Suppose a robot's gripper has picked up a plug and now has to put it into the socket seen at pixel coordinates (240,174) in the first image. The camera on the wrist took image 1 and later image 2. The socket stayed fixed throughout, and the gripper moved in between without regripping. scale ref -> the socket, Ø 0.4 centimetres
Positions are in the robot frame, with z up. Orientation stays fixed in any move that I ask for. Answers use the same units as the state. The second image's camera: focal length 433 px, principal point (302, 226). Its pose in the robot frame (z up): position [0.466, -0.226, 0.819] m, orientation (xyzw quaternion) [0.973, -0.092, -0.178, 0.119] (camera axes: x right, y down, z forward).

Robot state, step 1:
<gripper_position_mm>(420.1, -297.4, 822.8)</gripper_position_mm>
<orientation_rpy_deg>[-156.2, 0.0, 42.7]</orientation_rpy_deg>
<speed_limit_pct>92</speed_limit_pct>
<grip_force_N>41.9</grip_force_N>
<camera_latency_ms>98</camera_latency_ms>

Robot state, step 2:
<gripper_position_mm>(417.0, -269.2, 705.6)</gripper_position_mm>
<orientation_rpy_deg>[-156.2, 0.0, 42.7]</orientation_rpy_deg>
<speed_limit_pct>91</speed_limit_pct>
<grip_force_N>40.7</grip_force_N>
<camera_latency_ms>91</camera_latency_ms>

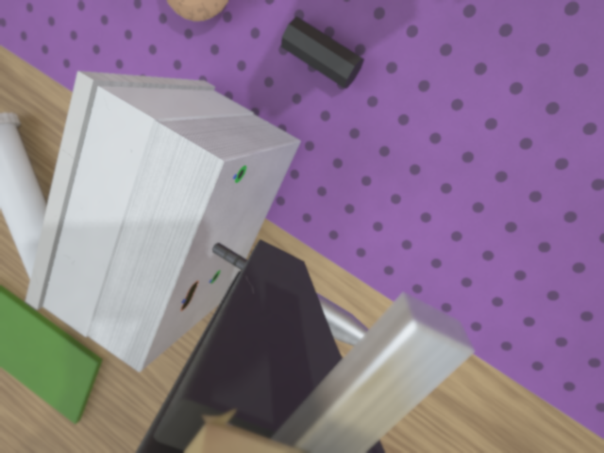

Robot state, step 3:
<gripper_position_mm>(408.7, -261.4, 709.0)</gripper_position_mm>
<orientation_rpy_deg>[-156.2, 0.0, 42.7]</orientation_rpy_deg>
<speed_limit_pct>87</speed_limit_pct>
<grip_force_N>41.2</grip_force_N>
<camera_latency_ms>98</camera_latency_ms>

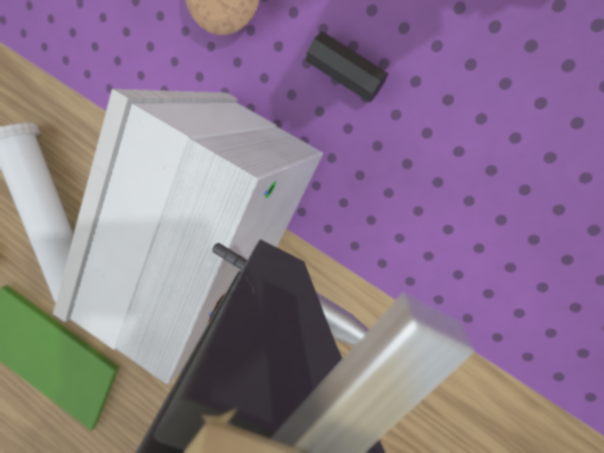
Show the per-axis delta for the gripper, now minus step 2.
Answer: (-8.3, 7.8, 3.4)
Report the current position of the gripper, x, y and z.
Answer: (408.7, -261.4, 709.0)
